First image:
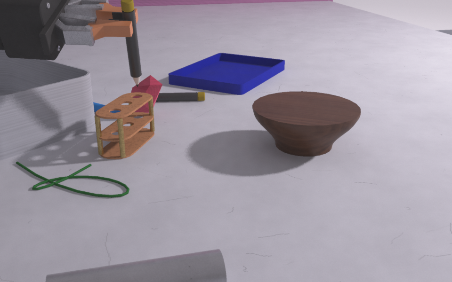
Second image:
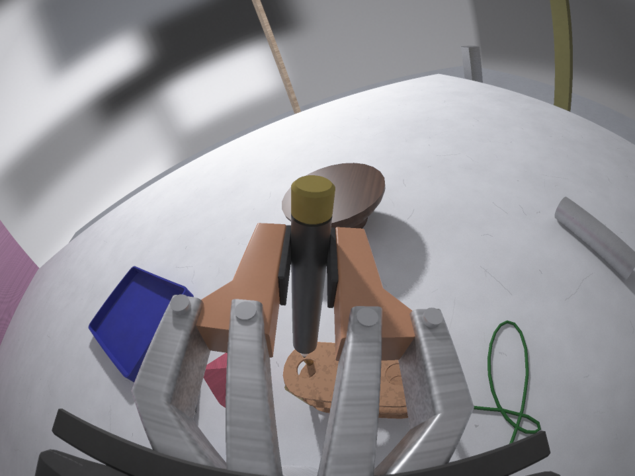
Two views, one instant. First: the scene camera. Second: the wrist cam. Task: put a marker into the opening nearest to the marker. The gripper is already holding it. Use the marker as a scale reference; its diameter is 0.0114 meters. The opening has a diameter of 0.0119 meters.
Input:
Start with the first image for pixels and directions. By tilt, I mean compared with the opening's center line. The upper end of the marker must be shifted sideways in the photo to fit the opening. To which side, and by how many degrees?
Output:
Right, 2°

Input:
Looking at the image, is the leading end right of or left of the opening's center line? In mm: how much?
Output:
2 mm right

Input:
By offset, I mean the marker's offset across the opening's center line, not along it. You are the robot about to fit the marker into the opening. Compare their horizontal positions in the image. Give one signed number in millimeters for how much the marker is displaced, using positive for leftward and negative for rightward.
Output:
-2 mm

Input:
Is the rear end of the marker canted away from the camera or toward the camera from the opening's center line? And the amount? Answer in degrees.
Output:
20° toward

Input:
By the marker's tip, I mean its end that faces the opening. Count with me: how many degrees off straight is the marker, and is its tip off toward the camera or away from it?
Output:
20 degrees, away from the camera.

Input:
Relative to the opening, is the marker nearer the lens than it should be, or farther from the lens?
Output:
Nearer

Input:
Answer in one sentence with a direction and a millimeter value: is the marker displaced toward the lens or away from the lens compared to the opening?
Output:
It is displaced 3 mm toward the lens.
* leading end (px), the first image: (137, 86)
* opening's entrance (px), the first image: (136, 96)
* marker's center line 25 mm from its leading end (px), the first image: (135, 66)
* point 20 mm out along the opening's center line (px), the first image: (135, 77)
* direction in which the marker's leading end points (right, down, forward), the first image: [-0.02, 0.73, 0.68]
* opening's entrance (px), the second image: (306, 368)
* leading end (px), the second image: (304, 356)
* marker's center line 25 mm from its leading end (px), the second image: (305, 332)
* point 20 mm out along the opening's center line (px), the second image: (293, 354)
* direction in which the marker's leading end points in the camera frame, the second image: [-0.07, 0.76, 0.64]
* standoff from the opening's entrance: 11 mm
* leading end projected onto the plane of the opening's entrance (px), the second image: (311, 364)
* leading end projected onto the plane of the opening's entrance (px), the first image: (138, 96)
